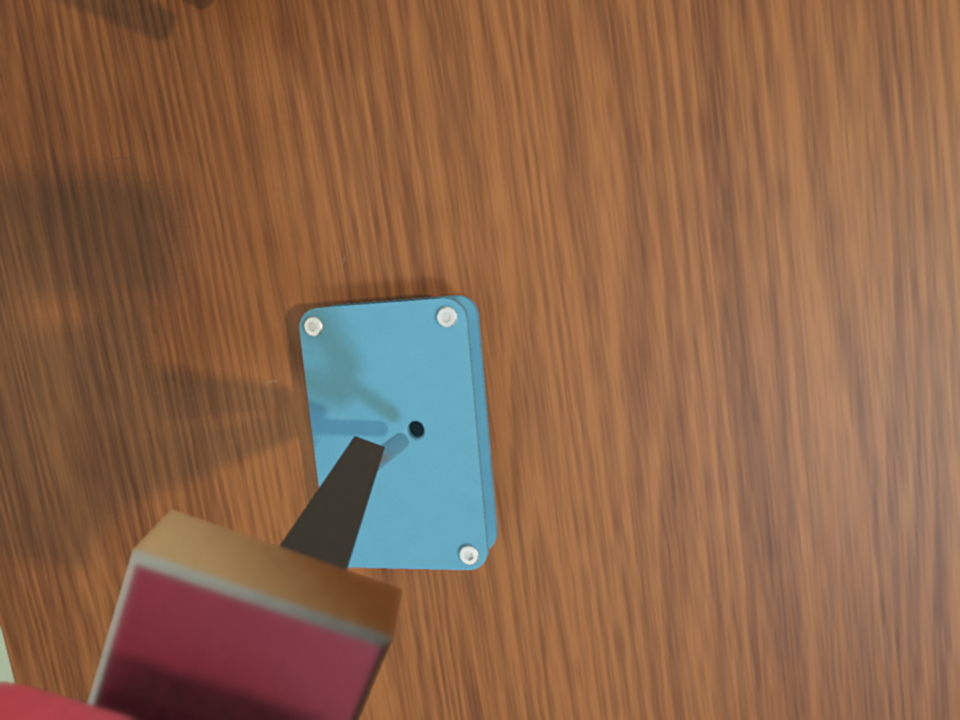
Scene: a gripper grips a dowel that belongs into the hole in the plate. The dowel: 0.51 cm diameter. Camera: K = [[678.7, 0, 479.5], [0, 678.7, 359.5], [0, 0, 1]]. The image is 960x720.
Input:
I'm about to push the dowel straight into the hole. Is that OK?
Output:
Yes. It's lined up and straight, so slide it straight in.
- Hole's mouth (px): (414, 430)
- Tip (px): (400, 441)
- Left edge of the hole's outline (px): (406, 429)
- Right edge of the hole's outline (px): (423, 430)
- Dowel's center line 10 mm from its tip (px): (388, 451)
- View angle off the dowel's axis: 25°
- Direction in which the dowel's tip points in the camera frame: [0.23, -0.15, 0.96]
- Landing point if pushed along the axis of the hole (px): (415, 429)
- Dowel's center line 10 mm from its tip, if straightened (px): (388, 451)
